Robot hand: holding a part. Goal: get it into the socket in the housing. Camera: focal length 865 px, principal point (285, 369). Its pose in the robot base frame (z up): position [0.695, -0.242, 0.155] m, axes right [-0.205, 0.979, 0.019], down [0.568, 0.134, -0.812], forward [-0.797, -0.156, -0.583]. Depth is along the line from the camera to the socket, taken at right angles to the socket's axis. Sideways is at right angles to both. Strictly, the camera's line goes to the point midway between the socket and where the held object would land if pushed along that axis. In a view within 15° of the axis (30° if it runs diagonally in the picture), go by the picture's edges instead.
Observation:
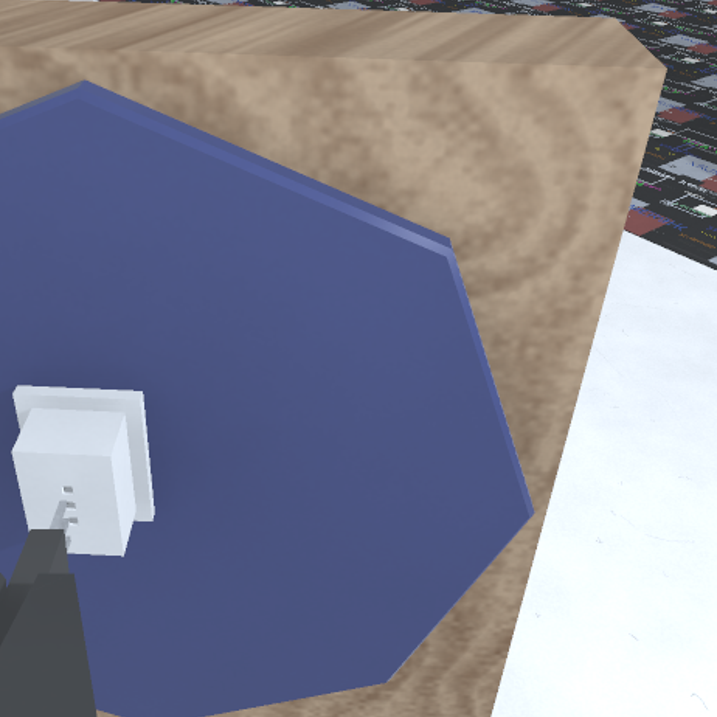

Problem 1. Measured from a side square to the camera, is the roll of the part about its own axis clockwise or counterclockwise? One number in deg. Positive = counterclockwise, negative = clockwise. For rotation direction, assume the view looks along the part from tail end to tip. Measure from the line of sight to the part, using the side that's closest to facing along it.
+21
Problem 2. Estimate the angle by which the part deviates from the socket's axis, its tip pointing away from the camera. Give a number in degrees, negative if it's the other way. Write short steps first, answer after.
If it were straight, the part would be seen about 48° from end-on
It's seen about 38° from end-on
Its tail end leans 48 - 38 = 10° towards the camera, so its tip points away from the camera
=> +10
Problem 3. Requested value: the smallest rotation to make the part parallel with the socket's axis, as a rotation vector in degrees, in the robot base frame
[-1, 9, -4]
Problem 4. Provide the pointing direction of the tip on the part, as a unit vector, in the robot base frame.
[-0.96, -0.22, -0.16]
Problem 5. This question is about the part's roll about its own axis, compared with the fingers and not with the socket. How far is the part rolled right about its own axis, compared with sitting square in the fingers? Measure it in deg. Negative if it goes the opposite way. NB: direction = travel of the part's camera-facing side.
0
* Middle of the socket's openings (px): (70, 506)
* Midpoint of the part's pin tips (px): (65, 520)
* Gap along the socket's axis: 2.3 mm
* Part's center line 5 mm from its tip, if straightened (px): (54, 553)
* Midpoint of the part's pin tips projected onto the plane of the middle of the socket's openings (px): (70, 506)
